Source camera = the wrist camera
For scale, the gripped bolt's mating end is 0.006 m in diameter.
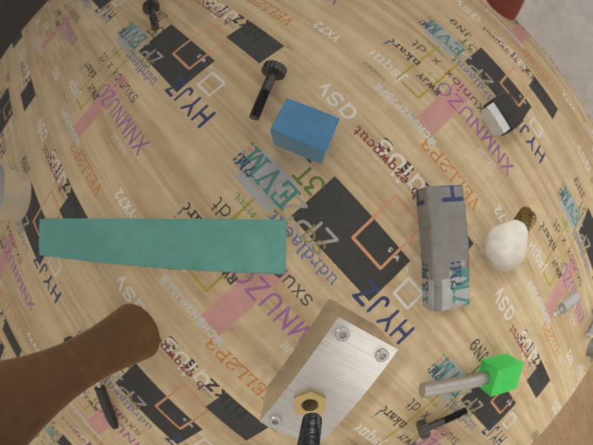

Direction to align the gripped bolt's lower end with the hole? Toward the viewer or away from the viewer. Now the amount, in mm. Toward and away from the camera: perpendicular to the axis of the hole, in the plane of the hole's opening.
Away, 20.3 mm
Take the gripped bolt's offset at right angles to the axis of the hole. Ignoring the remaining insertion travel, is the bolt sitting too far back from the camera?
No.
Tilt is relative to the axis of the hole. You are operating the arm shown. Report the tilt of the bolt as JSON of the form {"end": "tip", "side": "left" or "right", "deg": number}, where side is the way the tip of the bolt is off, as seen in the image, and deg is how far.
{"end": "tip", "side": "right", "deg": 6.4}
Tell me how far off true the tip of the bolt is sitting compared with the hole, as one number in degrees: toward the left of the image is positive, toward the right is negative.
-6.4°
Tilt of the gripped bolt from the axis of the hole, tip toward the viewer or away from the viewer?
Away
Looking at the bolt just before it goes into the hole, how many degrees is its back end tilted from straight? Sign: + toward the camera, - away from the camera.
+5.3°
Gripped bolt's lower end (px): (312, 419)
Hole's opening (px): (309, 405)
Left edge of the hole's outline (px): (301, 406)
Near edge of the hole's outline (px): (309, 399)
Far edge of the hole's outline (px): (310, 411)
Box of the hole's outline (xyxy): [301, 399, 318, 411]
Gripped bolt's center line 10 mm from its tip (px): (309, 438)
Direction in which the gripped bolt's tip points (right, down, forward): [0.12, 0.12, 0.99]
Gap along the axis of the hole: 35.6 mm
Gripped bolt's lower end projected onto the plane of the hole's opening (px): (308, 368)
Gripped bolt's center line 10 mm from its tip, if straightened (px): (313, 440)
